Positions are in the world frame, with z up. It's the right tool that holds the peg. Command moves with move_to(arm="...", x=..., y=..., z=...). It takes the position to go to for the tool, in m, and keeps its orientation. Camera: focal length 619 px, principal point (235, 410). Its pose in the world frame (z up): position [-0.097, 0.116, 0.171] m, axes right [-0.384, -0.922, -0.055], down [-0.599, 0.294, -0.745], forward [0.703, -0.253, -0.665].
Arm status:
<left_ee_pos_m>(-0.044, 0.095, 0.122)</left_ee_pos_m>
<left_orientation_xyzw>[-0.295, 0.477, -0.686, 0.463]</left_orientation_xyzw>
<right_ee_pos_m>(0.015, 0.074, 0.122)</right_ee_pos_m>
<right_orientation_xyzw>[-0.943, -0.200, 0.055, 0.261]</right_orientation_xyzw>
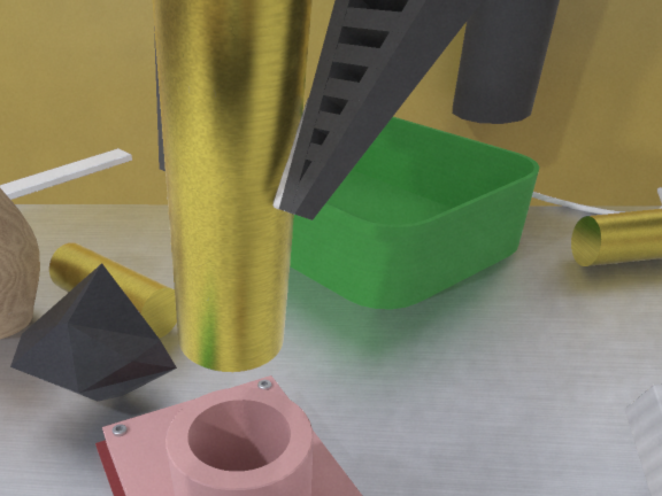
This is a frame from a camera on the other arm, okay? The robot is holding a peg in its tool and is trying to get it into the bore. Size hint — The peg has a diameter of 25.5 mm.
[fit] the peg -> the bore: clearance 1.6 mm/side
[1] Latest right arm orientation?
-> [-0.943, -0.200, 0.055, 0.261]

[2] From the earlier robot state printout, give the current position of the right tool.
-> (0.015, 0.074, 0.122)
